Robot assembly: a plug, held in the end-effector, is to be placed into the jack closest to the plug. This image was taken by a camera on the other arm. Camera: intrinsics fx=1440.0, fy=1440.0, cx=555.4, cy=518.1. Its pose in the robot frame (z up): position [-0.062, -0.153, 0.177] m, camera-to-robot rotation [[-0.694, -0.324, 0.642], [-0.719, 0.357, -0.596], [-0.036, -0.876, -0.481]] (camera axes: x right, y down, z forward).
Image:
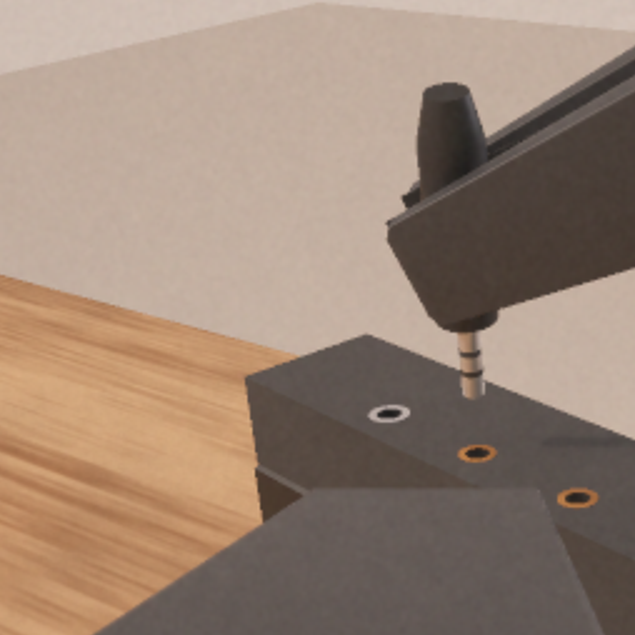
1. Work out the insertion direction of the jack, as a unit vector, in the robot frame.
[0.00, 0.00, -1.00]
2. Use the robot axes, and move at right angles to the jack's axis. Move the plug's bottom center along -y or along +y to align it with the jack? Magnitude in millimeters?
+y, 1.8 mm
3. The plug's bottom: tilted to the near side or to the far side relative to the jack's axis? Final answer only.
far side
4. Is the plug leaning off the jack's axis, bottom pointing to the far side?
yes
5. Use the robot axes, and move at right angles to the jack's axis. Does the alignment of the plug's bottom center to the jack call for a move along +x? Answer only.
no
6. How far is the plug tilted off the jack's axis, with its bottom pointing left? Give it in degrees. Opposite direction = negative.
-1.0
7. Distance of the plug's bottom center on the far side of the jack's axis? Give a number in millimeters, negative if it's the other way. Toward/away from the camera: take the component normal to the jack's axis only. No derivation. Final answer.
2.8
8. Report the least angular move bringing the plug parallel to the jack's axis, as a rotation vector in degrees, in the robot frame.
[7, 7, 0]
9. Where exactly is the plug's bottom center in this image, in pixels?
(474, 394)
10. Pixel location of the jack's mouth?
(477, 453)
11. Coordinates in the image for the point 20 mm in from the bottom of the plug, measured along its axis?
(463, 280)
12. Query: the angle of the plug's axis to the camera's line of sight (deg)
56.6°
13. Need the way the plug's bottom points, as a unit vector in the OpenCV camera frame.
[0.04, 0.78, 0.62]
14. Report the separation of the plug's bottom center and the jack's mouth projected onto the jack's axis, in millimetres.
8.7 mm
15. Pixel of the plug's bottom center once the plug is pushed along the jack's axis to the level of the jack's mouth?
(477, 445)
